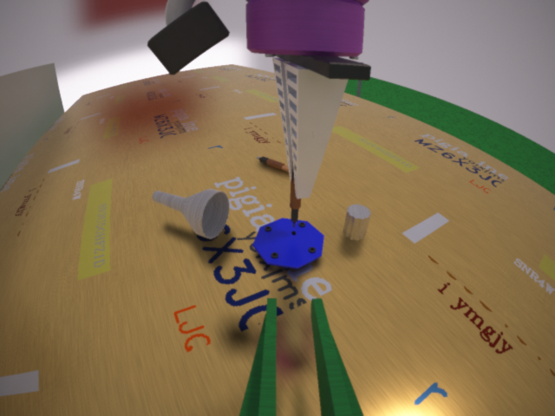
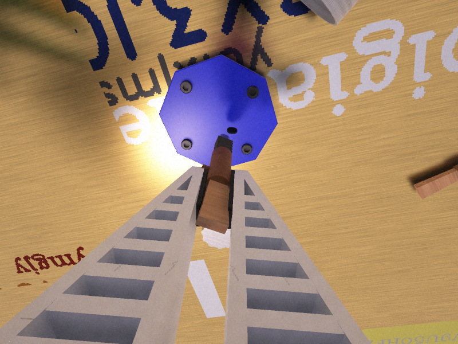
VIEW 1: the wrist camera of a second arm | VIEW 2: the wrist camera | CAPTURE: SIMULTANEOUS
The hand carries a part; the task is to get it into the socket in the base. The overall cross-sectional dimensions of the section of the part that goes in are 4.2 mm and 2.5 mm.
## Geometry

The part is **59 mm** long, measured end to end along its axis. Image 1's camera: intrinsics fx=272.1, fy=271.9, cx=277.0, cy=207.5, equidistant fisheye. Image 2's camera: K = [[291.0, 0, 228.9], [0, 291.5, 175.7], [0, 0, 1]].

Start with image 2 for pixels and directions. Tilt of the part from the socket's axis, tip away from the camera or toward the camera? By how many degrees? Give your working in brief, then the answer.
Tip at (224,136)
50 mm back along its center line: (215,204)
If it were straight, that would be at (215,203)
The difference has a component of 1.5 px away from the camera
At about 2.71 px/mm, that's 1.5 / 2.71 = 0.6 mm
Its tail end leans asin(0.6 / 50) = 1° that way, so its tip points toward the camera
Answer: toward, 1 degree

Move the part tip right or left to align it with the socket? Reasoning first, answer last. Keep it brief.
Tip at (224,136), socket at (232,130)
Gap along the axis ≈ 10.2 mm
Pushed straight in, it lands at (225,128)
Its miss has a component of 6.4 px left
Scale that way ≈ 2.1 px/mm
Offset = 6.4 / 2.1 = 3.0 mm
Answer: right

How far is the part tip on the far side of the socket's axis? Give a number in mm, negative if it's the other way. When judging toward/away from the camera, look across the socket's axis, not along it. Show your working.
Image 2: tip at (224,136), socket at (232,130)
Image 1: tip at (294,225), socket at (293,233)
Let g be the gap along the axis, d the offset away from image 2's camera, and s the offset to the right in image 2
s ≈ -3.1 mm
In image 2 it looks 3.1 mm out along the axis: 0.37 g + 0.93 d + 0.03 s = 3.1
In image 1 it looks 5.6 mm out along the axis: 0.75 g + 0.14 d + 0.65 s = 5.6
Solving: g = 10.3 mm, d = -0.7 mm
Answer: -0.7
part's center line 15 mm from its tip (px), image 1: (295,209)
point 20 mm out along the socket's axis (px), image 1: (294,212)
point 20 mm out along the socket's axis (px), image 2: (230,148)
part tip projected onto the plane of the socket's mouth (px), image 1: (293,235)

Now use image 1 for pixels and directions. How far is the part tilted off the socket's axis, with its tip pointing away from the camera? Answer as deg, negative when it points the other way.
0
